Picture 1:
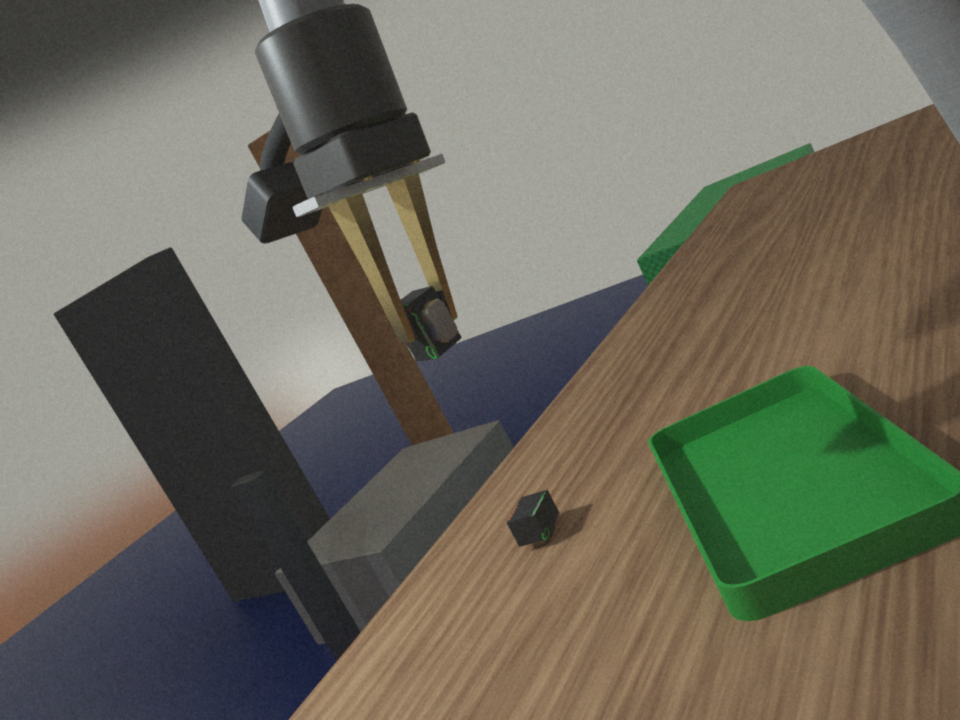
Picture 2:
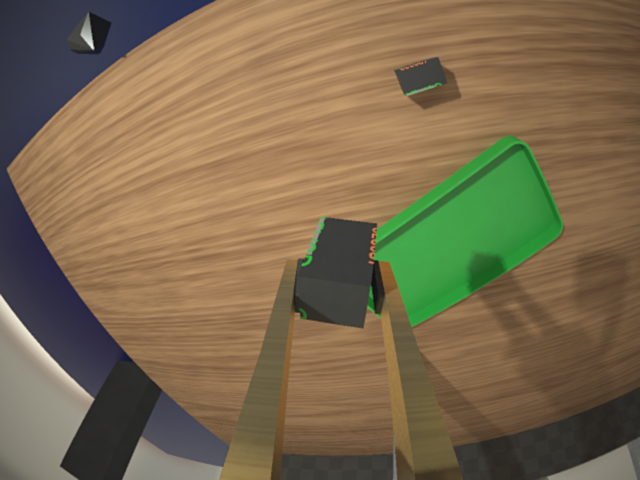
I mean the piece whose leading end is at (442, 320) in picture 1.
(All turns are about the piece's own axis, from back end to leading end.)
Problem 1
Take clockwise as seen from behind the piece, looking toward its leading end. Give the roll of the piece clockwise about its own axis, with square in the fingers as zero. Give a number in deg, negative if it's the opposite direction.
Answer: +10

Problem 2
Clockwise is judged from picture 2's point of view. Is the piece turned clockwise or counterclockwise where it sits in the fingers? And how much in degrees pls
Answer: clockwise, 10 degrees
